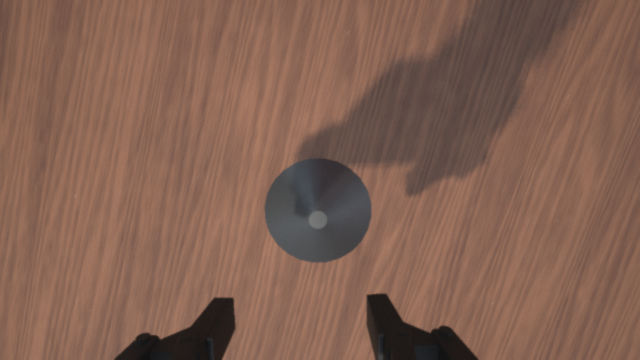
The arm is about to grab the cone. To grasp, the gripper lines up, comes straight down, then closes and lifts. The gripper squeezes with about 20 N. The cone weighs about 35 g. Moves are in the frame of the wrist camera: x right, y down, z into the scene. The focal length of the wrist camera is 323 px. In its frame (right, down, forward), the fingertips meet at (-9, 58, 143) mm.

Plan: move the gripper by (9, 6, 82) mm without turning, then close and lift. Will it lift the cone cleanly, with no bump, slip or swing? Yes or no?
No

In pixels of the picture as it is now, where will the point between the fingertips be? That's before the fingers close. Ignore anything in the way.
(320, 271)

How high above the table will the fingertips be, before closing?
10 mm
